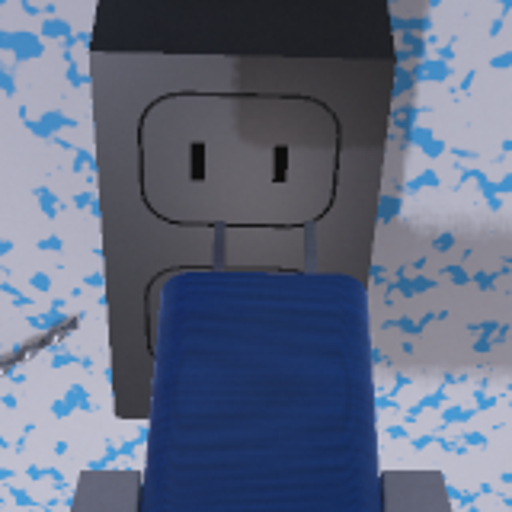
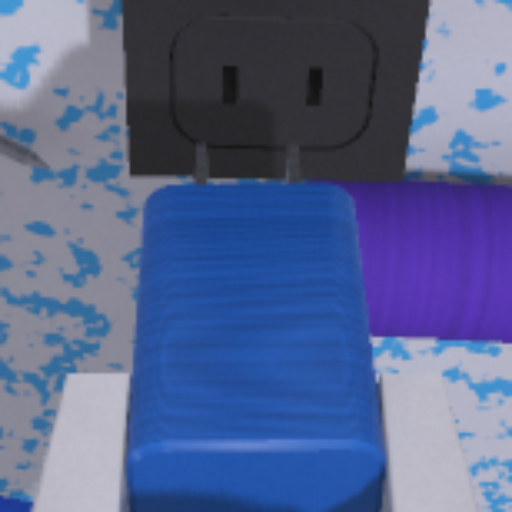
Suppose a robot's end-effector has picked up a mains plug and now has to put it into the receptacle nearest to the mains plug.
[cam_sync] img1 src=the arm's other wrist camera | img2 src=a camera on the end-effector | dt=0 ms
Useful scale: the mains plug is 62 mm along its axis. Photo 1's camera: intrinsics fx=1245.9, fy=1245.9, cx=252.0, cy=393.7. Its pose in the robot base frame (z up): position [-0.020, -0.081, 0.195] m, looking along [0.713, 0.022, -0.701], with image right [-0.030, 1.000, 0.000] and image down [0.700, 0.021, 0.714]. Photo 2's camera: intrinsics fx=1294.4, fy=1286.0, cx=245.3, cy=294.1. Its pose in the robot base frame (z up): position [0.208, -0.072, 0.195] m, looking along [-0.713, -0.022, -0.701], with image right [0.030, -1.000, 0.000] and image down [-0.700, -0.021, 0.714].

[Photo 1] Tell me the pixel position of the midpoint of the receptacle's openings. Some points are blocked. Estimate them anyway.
(239, 163)
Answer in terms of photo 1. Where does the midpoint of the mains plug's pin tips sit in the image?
(264, 236)
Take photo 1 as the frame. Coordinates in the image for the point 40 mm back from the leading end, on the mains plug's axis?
(262, 453)
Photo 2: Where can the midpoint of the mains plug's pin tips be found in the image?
(247, 159)
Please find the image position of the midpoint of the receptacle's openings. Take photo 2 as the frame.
(272, 86)
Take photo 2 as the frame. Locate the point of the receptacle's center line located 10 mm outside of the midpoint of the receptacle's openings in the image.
(273, 127)
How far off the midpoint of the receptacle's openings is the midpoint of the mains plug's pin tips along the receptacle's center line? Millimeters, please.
17.6 mm
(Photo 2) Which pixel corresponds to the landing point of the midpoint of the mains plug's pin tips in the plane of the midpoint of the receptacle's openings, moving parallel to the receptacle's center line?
(246, 85)
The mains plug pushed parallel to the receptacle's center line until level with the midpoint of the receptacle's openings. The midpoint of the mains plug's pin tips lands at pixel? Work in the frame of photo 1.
(264, 164)
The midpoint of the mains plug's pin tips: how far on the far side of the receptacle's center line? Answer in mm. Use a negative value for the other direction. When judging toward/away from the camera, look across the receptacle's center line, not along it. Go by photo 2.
-0.2
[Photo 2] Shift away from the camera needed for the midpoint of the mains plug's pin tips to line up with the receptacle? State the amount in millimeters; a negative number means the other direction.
0.2
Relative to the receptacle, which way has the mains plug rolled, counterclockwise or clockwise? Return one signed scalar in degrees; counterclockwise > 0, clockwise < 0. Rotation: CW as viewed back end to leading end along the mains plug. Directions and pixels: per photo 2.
1.7
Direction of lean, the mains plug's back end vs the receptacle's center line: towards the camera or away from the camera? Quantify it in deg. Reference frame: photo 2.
towards, 2.8 degrees
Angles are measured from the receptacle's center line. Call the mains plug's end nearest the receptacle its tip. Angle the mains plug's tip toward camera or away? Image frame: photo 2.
toward
